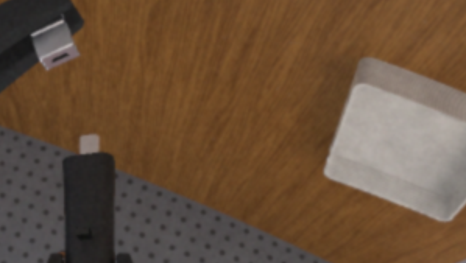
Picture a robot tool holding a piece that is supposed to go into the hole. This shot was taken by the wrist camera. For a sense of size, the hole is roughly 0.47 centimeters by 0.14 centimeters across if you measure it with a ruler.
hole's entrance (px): [60, 57]
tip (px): [88, 136]
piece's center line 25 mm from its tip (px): [89, 242]
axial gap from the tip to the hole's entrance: 25.1 mm
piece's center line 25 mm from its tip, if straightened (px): [125, 238]
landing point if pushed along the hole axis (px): [57, 53]
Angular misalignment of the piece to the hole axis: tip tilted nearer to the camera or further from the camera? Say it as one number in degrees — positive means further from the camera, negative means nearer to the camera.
5
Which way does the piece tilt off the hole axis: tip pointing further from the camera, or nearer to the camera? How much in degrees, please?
further, 5°
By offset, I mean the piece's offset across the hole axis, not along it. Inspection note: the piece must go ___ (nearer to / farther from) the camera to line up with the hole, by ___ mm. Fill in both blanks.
Farther from, 2.0 mm
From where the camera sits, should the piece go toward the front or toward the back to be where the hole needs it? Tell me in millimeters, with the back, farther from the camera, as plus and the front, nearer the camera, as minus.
+2.0 mm
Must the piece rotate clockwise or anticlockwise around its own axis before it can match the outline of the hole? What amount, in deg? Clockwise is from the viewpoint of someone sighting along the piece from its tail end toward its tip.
Hard to tell from this view: somewhere between 1° clockwise and 33° anticlockwise. I'd look again from closer, or from another side.
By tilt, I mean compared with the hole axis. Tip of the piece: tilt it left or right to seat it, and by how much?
Left by 16°
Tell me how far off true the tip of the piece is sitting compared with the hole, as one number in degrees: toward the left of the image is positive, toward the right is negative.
-16°
